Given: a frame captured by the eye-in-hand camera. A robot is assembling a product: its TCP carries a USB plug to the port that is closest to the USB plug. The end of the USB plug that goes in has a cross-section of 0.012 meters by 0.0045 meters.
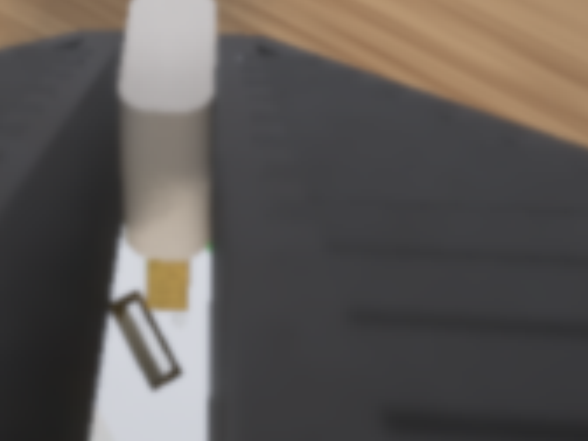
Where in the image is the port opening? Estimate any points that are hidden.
x=144, y=338
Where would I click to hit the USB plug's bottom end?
x=170, y=265
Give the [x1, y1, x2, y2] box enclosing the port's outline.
[106, 287, 184, 393]
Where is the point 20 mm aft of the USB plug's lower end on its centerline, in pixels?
x=169, y=137
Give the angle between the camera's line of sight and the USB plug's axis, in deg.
36
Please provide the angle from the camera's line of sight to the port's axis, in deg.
16
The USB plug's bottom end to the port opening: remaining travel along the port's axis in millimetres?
24.1 mm
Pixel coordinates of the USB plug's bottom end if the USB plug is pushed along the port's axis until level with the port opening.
x=136, y=322
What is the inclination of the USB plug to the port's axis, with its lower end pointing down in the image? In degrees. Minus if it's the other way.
19
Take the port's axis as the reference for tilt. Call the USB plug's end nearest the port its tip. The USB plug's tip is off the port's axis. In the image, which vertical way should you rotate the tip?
Up
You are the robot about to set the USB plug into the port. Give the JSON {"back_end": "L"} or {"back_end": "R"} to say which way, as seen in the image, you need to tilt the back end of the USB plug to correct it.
{"back_end": "R"}
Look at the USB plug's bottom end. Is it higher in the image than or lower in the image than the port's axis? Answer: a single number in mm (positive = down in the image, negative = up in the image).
-2.1
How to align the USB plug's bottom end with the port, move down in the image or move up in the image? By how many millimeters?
2.1 mm down
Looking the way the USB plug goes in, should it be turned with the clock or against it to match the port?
Against it
